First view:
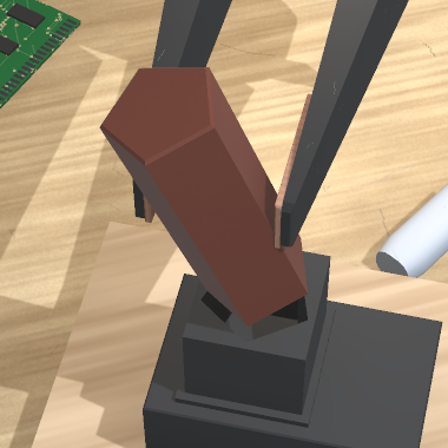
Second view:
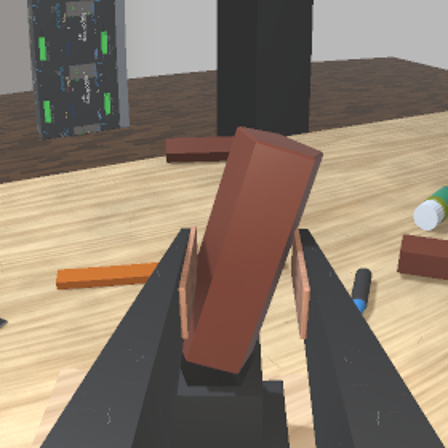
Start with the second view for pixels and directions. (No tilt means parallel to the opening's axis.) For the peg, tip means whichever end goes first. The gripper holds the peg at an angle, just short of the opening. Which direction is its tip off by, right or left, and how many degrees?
Left, 17 degrees

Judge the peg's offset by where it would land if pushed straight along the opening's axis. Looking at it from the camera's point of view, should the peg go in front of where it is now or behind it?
behind

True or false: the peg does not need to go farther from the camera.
False

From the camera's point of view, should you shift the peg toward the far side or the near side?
The far side

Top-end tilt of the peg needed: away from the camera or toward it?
The top end needs tilting 7° toward the camera.

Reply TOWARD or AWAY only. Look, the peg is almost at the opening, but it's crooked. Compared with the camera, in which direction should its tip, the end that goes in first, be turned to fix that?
AWAY
